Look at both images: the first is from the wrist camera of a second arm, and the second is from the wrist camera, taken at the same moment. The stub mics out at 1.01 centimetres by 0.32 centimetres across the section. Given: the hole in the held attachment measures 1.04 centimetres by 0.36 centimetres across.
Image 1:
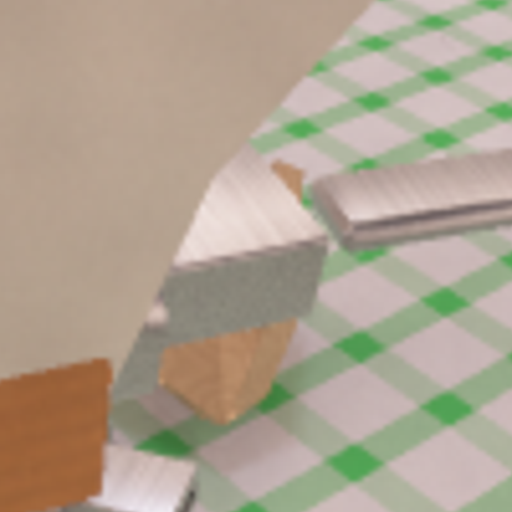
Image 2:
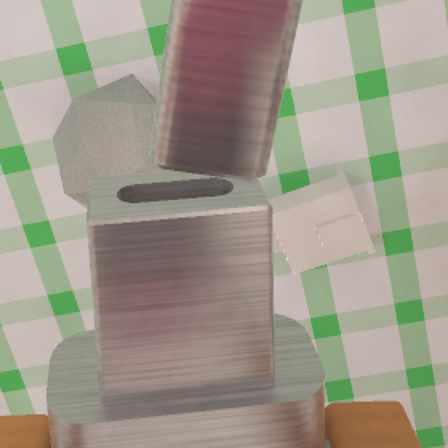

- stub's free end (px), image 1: [325, 215]
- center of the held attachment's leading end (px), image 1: [279, 225]
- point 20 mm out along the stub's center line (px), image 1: [101, 250]
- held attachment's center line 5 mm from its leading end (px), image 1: [229, 234]
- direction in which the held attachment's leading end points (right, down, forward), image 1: [0.85, -0.16, 0.51]
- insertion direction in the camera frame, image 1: [0.94, -0.15, 0.32]
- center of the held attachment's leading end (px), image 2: [175, 190]
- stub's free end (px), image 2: [206, 170]
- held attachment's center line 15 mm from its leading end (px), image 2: [182, 338]
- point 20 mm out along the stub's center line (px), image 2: [173, 356]
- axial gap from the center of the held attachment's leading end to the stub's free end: 3 mm
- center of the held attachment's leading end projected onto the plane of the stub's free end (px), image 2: [180, 156]
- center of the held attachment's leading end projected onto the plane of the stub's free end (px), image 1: [315, 219]
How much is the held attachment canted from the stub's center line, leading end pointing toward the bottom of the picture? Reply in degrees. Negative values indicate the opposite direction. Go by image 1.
-1
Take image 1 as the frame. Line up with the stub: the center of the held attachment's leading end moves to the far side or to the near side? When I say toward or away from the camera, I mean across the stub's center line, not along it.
near side
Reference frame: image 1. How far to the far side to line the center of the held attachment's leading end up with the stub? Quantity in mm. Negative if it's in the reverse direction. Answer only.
-3
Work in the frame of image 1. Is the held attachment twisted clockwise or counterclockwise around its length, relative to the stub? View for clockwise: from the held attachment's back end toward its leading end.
clockwise
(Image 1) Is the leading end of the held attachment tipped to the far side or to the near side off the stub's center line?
far side
